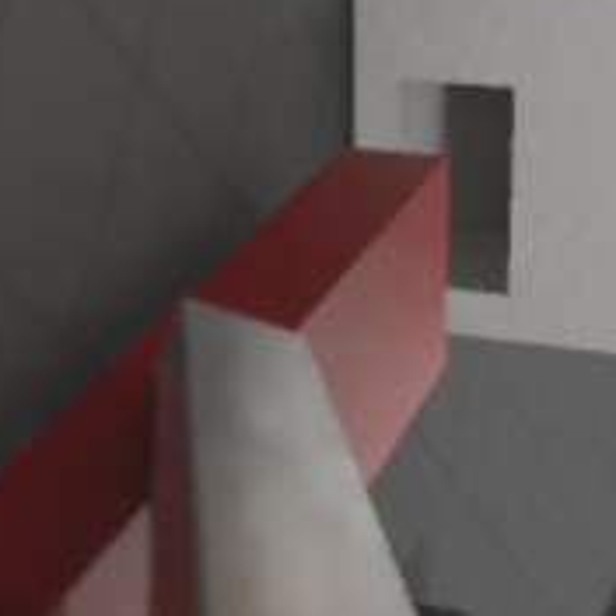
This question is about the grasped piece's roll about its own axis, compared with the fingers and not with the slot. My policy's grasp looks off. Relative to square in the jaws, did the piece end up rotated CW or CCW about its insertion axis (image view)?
CCW

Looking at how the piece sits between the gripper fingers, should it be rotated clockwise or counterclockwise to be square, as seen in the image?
Clockwise

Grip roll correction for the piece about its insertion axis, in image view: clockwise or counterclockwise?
clockwise
